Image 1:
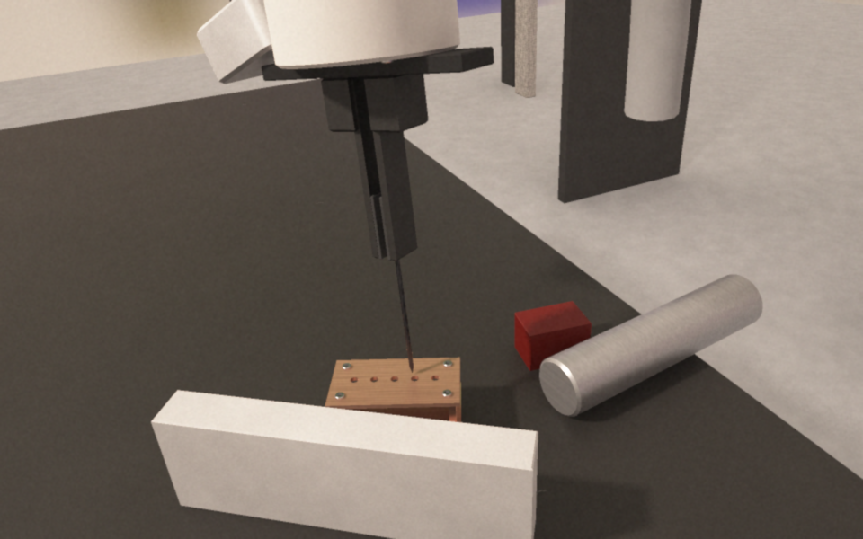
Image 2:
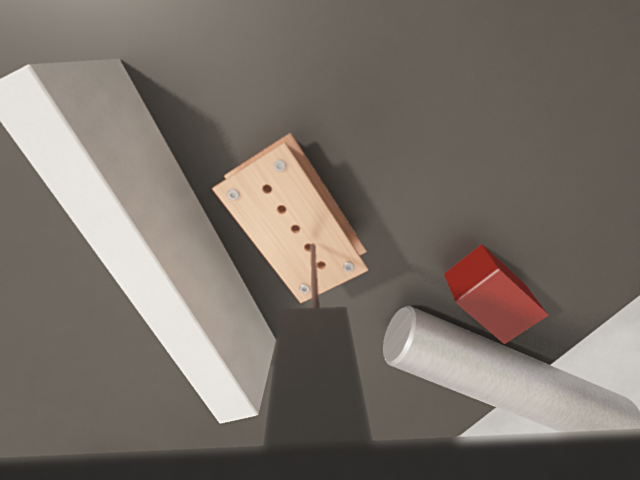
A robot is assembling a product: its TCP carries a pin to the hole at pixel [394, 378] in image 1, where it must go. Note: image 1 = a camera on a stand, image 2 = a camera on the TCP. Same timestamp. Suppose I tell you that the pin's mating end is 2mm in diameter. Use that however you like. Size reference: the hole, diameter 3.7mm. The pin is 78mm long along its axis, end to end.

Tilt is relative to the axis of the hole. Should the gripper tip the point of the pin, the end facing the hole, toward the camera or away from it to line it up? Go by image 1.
Away from it

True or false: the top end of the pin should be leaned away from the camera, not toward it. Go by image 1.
False

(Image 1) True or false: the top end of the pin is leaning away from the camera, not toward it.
True

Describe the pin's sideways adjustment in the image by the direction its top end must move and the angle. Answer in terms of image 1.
Right, 1.9°

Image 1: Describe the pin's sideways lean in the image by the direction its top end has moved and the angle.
Left, 1.9°

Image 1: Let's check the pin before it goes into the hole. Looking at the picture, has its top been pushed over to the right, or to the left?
Left

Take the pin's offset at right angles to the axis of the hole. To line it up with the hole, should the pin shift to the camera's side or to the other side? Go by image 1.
the camera's side

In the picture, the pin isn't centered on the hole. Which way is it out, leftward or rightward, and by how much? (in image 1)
Rightward, 8.1 mm
